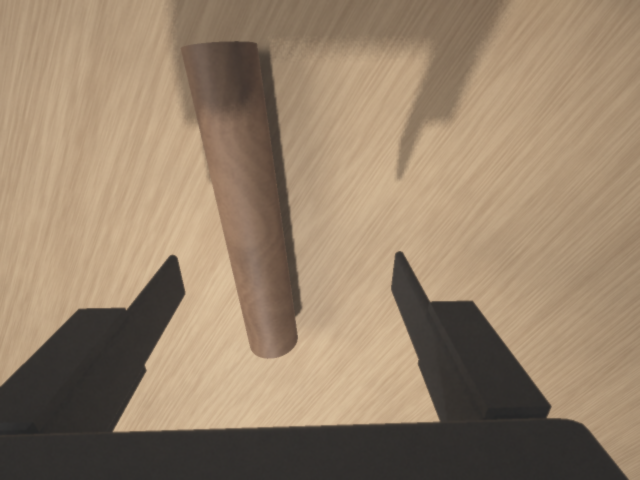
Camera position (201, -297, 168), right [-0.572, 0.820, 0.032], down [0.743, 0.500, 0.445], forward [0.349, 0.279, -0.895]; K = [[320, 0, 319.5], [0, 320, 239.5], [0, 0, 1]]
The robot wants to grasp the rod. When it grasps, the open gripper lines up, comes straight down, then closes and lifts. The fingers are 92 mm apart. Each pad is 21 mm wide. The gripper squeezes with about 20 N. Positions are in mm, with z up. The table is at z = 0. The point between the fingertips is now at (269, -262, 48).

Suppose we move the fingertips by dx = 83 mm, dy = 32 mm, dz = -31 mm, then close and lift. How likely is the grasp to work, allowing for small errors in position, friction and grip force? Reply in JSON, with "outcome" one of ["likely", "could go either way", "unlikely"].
{"outcome": "unlikely"}
